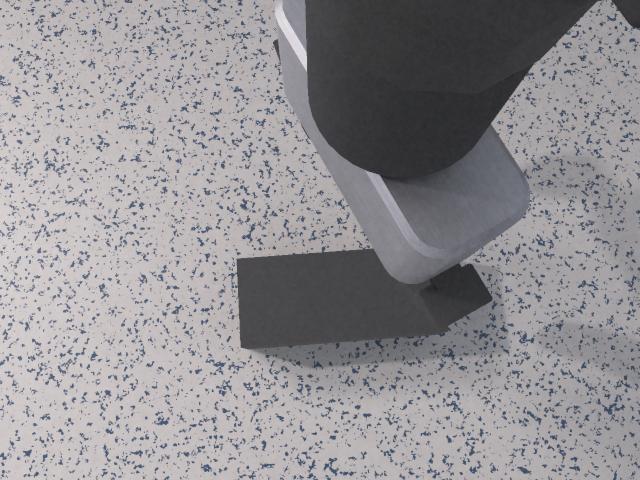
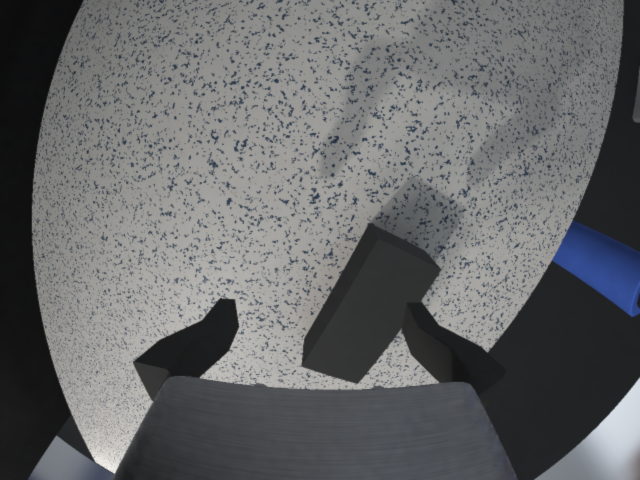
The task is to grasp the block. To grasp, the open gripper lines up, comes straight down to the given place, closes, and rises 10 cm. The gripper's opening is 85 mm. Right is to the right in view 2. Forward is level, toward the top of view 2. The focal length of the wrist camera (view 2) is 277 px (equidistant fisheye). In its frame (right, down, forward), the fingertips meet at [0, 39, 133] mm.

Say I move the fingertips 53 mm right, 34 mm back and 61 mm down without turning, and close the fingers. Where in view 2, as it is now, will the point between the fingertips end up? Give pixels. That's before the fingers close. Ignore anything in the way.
[391, 307]

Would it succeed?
No

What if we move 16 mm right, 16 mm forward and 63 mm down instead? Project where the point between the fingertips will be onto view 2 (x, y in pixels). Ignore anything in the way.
[345, 244]

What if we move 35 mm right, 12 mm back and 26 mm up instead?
[398, 369]
